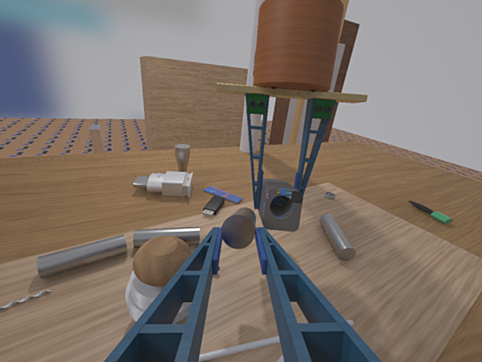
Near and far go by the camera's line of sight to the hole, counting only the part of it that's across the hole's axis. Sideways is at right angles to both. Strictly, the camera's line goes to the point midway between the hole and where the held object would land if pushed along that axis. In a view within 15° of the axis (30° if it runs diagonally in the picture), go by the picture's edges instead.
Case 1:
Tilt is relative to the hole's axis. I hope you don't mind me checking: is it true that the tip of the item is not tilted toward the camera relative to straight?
Yes

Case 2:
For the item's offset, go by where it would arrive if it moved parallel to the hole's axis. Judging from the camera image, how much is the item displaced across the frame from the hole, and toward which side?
34.6 mm toward the left

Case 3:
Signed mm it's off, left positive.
34.6 mm

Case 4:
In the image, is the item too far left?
Yes
